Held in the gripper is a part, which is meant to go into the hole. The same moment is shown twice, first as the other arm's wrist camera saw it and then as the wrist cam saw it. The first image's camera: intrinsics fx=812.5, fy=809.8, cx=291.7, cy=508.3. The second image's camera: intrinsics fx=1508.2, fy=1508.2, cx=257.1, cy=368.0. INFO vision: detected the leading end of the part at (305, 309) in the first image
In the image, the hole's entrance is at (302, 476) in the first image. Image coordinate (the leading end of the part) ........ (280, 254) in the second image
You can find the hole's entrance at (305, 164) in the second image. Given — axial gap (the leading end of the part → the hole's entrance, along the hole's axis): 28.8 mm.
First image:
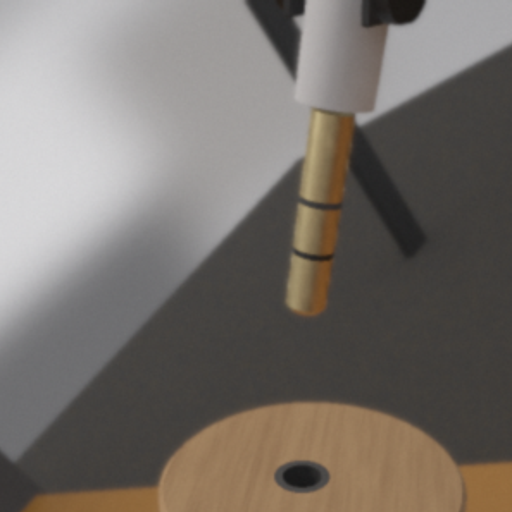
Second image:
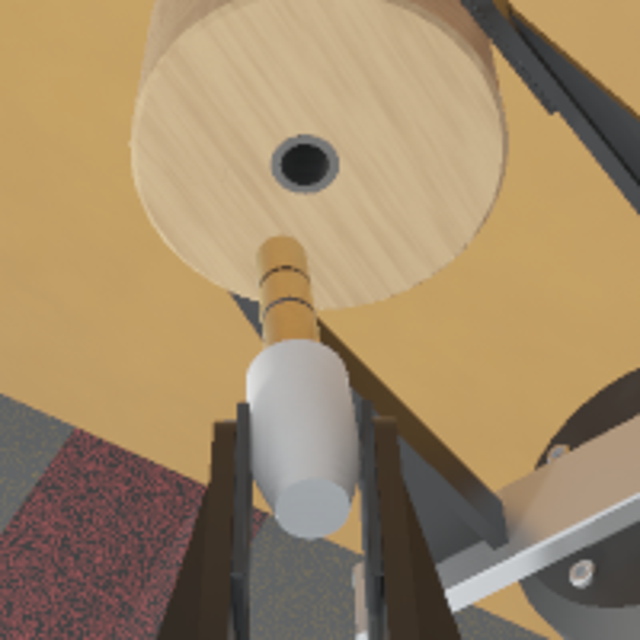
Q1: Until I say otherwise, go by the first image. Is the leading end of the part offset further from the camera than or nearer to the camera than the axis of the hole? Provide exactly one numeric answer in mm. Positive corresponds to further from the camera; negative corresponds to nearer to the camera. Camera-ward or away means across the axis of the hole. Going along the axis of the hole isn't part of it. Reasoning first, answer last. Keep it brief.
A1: The first image: tip at (305, 309), hole at (302, 476)
The second image: tip at (280, 254), hole at (305, 164)
Let g be the gap along the axis, d the offset away from the first image's camera, and s the offset to the right in the first image
s ≈ 0.5 mm
In the first image it looks 26.5 mm out along the axis: 0.81 g + 0.59 d = 26.5
In the second image it looks 11.2 mm out along the axis: 0.52 g - 0.66 d - 0.54 s = 11.2
Solving: g = 28.8 mm, d = 5.3 mm
Final answer: +5.3
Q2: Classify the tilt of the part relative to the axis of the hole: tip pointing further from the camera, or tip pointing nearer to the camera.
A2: Nearer
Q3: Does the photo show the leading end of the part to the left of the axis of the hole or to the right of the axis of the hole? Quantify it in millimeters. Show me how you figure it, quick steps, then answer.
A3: Tip at (305, 309), hole at (302, 476)
Gap along the axis ≈ 28.8 mm
Pushed straight in, it lands at (304, 458)
Its miss has a component of 2.6 px to the right
Scale that way ≈ 5.61 px/mm
Offset = 2.6 / 5.61 = 0.5 mm
Final answer: Right, 0.5 mm
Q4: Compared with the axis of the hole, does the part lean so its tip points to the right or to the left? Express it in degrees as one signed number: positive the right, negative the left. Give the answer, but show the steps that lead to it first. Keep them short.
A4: Tip at (305, 309)
30 mm back along its center line: (334, 103)
If it were straight, that would be at (305, 104)
The difference has a component of 29.1 px to the right
At about 7.31 px/mm, that's 29.1 / 7.31 = 4.0 mm
Its rear end leans asin(4.0 / 30) = 8° that way, so its tip points to the left
Final answer: -8
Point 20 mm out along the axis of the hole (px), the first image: (302, 375)
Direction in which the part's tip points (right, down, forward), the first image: [-0.13, 0.81, 0.58]
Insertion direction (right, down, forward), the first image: [0.01, 0.78, 0.62]
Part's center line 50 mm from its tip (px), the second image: (310, 493)
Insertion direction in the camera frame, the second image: [0.02, -0.63, 0.78]
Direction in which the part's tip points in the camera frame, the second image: [-0.05, -0.53, 0.85]
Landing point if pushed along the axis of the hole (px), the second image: (283, 137)
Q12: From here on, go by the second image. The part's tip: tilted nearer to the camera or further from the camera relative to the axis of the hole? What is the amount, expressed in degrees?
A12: Further, 7 degrees
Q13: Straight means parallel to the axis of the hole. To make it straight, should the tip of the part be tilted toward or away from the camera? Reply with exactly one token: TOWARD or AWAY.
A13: TOWARD
